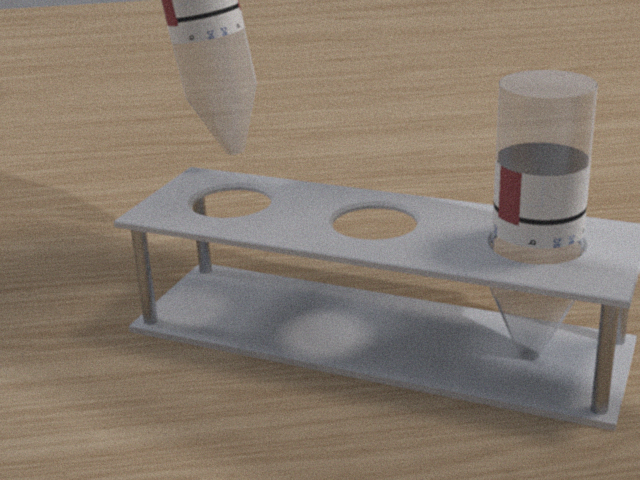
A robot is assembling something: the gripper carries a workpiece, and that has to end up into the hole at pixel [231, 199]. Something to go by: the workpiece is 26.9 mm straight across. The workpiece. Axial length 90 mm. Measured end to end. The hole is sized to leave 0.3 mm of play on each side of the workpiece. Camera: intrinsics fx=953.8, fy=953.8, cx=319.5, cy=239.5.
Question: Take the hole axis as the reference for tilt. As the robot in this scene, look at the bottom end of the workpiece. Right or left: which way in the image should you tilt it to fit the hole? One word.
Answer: left
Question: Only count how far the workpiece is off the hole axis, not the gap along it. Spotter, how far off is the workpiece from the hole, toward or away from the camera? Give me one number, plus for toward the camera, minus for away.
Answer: -39.2 mm
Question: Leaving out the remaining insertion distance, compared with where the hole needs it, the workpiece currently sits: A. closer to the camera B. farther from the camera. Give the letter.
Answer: B
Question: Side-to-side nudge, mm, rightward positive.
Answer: -3.1 mm
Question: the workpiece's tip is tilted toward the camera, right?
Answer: yes
